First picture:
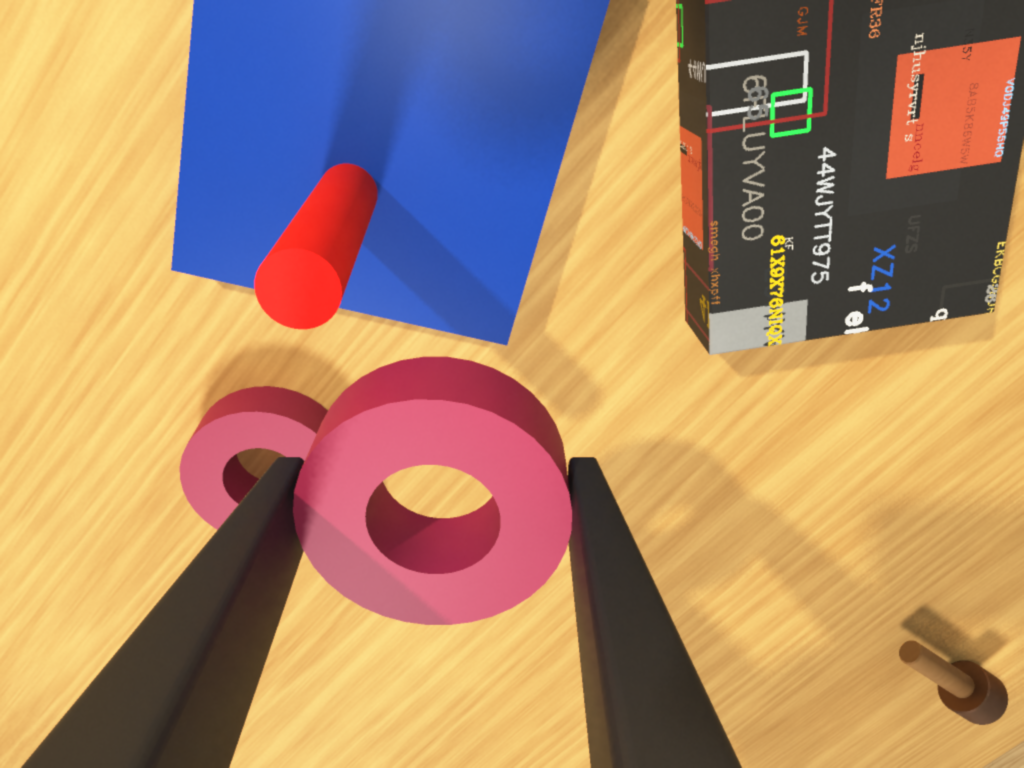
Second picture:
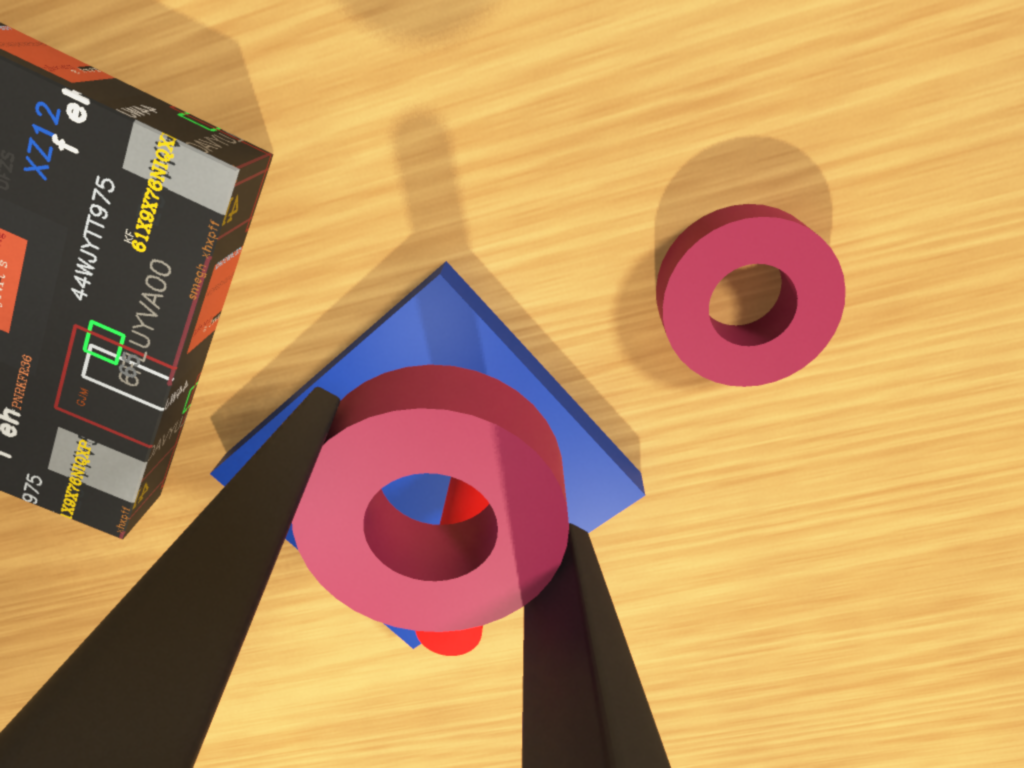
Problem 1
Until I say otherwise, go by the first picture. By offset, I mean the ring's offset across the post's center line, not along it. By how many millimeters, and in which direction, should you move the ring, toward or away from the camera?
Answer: 26.1 mm toward the camera
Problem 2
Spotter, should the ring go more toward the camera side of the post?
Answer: Yes
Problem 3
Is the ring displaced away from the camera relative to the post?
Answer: Yes
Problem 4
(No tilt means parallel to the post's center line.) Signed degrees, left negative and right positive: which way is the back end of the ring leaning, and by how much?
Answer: -4°
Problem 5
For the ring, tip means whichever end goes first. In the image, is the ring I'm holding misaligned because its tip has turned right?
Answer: Yes
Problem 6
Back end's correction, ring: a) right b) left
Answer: a
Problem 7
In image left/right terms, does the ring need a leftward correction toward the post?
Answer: Yes
